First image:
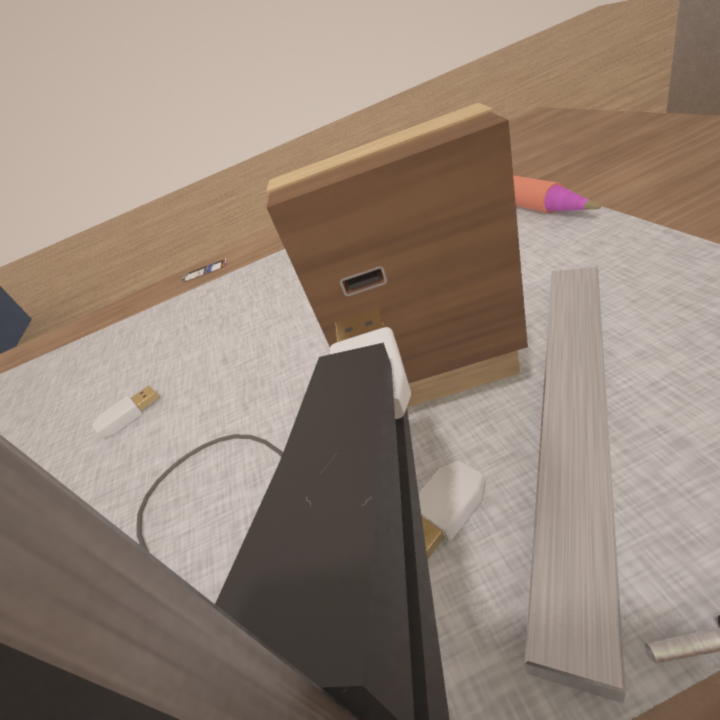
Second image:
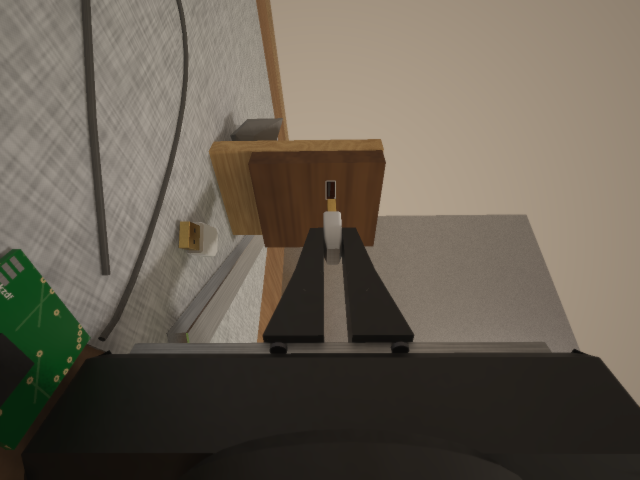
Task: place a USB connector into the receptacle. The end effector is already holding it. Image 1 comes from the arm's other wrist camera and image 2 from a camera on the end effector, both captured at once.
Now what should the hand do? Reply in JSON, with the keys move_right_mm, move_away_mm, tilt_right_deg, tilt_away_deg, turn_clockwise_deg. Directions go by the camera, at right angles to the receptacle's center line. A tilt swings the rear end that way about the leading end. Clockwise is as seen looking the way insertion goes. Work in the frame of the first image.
{"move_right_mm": 3.6, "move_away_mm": -0.5, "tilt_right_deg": 0, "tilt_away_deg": 0, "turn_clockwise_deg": 0}
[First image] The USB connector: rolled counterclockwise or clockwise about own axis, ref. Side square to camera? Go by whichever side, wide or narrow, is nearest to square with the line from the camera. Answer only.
Counterclockwise
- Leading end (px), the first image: (359, 321)
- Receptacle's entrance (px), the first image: (363, 281)
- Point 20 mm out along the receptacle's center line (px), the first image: (371, 315)
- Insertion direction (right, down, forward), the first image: [-0.10, -0.60, 0.79]
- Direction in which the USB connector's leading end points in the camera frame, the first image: [-0.10, -0.60, 0.79]
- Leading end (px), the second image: (331, 207)
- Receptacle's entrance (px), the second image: (330, 190)
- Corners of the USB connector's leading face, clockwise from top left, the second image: (327, 198), (335, 198), (335, 216), (327, 216)
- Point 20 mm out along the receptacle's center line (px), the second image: (331, 212)
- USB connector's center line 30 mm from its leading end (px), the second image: (332, 248)
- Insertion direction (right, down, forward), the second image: [0.00, -0.70, 0.71]
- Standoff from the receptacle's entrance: 20.7 mm
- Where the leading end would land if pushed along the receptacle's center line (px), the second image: (330, 185)
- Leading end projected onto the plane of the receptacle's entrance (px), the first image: (352, 285)
